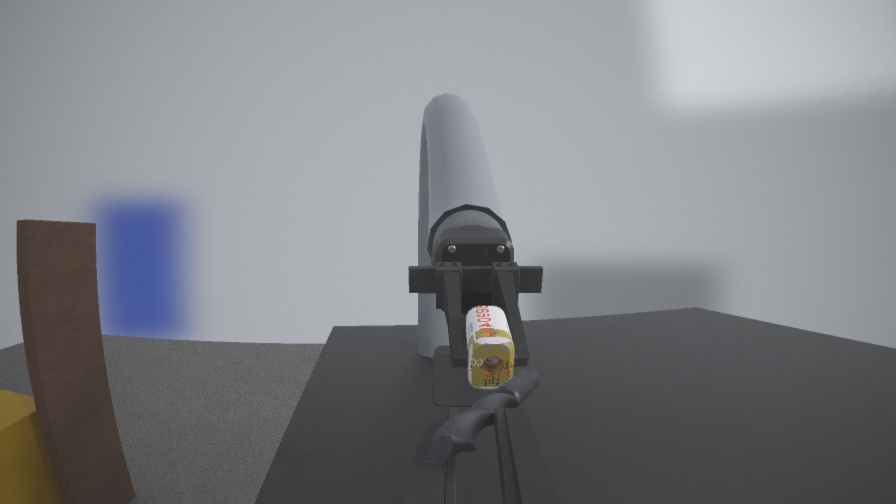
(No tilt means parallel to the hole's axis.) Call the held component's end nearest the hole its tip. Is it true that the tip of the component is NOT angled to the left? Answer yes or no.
yes

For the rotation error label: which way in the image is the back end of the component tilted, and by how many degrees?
Left, 14°

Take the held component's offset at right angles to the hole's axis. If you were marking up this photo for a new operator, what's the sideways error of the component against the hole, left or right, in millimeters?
Right, 13.8 mm

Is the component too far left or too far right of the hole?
right

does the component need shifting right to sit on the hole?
no

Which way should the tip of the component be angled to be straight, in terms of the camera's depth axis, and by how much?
Toward the camera, 28°

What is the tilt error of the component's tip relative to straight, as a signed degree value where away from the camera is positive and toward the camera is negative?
+28°

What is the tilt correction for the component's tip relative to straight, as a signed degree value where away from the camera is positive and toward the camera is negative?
-28°
